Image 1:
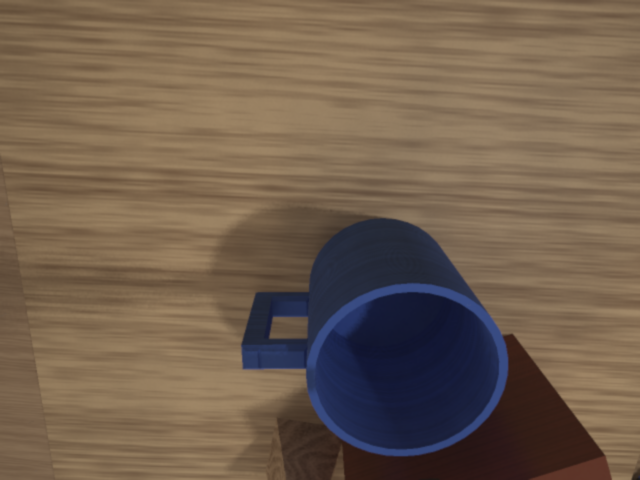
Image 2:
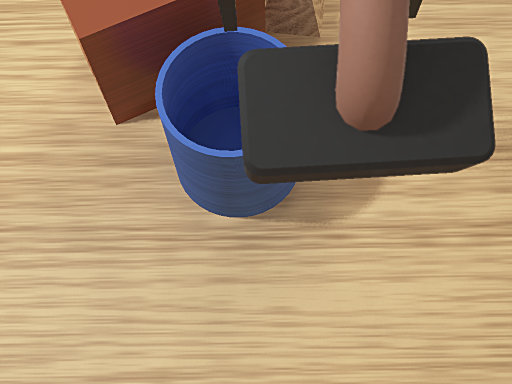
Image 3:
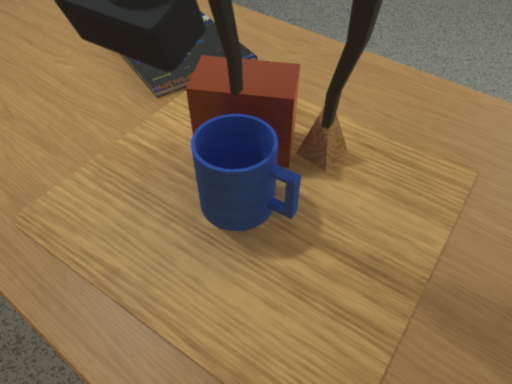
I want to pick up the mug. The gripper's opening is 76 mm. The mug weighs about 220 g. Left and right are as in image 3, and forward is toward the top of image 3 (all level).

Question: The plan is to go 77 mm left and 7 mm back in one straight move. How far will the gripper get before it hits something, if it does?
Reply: All the way
